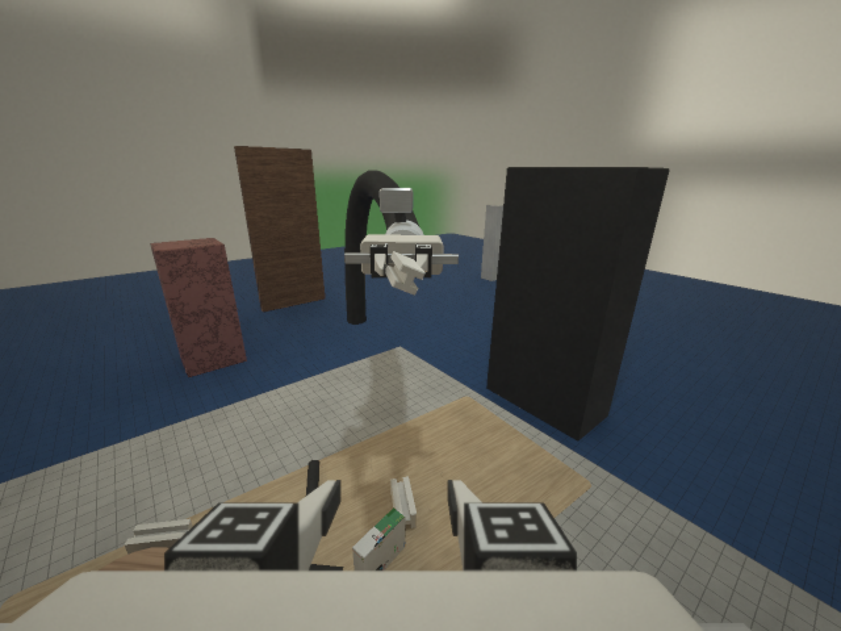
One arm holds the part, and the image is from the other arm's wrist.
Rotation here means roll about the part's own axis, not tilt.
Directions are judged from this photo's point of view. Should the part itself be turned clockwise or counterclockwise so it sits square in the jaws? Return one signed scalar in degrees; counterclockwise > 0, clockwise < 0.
25
